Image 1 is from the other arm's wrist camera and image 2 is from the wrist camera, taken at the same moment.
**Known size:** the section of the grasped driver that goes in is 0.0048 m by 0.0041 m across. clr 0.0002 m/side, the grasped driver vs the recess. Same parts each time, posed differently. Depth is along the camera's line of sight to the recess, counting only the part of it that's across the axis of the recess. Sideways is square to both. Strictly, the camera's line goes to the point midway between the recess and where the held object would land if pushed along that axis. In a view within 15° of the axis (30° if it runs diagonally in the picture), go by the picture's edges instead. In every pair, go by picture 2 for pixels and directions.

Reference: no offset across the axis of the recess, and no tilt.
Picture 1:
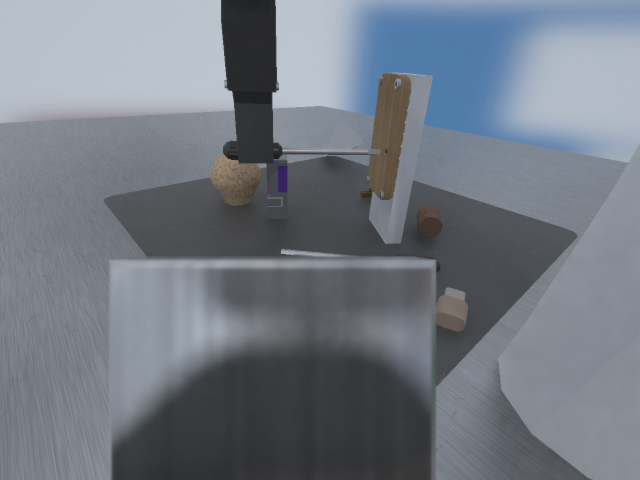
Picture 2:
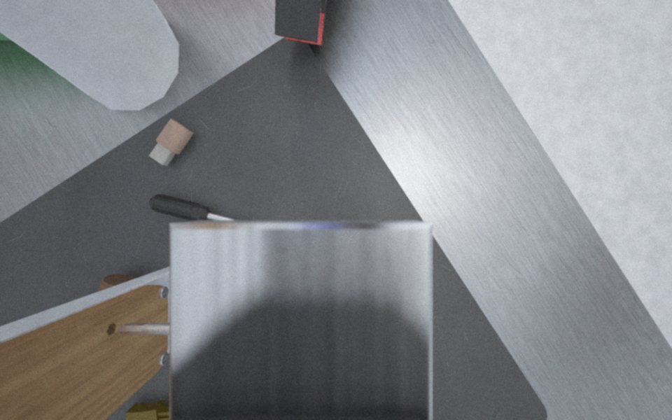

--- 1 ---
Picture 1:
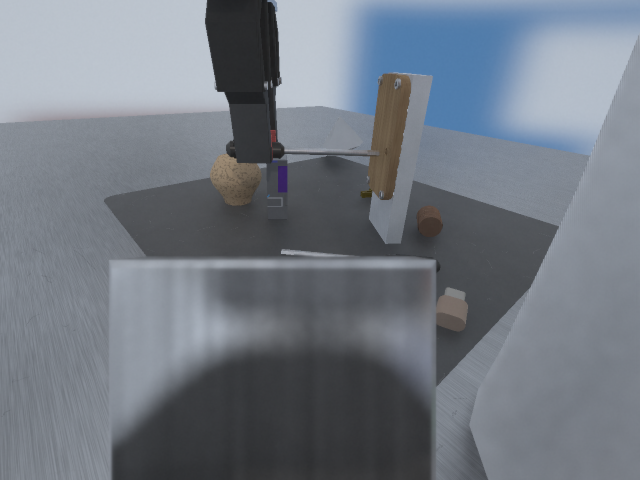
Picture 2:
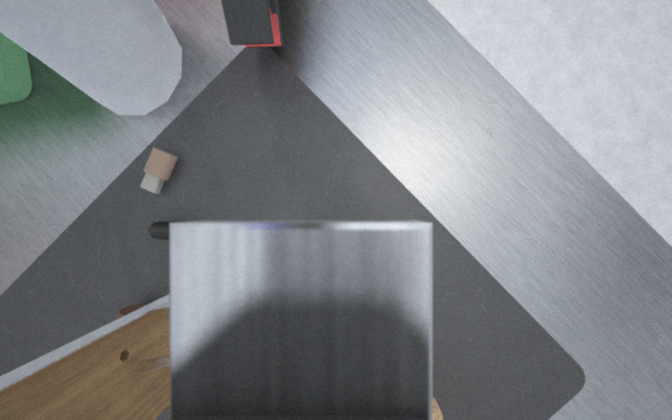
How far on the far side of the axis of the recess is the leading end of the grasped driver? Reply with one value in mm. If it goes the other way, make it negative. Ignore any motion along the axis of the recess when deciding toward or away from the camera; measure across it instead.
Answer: 6
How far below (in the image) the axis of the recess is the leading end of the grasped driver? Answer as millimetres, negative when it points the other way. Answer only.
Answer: 6
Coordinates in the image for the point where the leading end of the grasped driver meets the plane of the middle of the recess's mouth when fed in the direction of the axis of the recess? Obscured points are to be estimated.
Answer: (133, 367)
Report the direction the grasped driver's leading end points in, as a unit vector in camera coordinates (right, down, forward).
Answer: [-0.97, 0.22, 0.07]
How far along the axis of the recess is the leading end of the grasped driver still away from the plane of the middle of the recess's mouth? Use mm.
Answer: 3 mm

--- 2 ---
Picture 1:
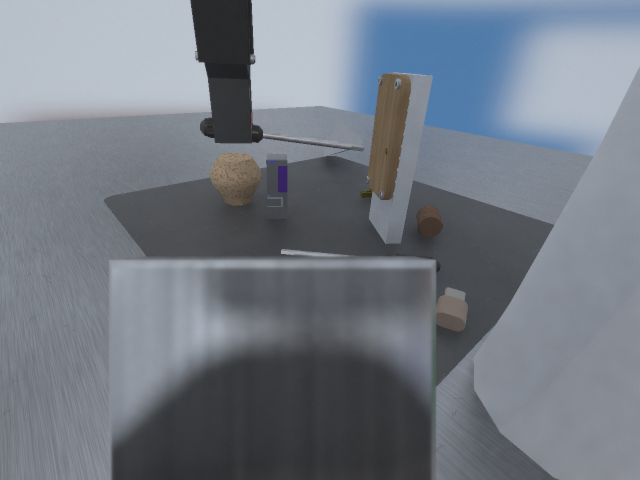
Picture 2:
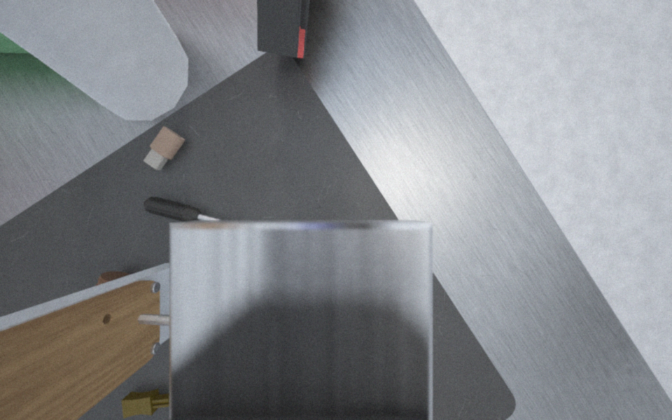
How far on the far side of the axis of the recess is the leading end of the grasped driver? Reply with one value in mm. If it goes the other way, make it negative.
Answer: -3
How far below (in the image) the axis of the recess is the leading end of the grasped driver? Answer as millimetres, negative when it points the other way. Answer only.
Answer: 0
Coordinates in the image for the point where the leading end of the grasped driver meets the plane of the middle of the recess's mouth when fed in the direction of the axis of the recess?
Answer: (102, 318)
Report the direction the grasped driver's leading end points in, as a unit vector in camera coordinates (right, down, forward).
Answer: [-0.99, 0.00, 0.11]
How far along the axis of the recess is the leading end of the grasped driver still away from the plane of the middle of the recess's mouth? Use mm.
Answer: 19 mm
